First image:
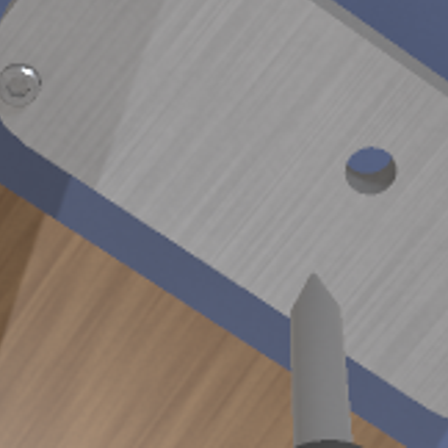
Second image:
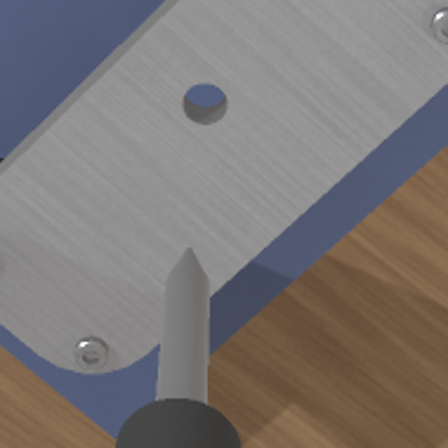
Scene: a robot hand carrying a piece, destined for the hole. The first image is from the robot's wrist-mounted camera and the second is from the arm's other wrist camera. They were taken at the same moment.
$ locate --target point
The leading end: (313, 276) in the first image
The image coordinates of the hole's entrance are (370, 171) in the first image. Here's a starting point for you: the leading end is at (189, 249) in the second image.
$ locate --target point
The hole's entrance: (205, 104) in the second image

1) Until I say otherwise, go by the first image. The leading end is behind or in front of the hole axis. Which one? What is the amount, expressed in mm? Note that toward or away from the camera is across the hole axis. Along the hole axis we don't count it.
In front, 1.2 mm

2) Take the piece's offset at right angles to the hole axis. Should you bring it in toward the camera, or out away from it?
Out away from it

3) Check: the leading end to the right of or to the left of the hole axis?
Left

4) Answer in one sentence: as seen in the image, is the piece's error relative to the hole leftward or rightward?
Its error is leftward.

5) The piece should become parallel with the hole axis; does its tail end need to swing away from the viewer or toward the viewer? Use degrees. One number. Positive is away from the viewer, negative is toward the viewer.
0
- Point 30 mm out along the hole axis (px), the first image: (390, 320)
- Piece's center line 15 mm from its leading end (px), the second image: (185, 328)
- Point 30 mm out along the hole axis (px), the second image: (200, 228)
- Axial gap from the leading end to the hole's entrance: 23.0 mm
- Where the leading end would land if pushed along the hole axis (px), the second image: (194, 153)
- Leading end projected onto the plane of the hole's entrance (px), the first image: (307, 167)
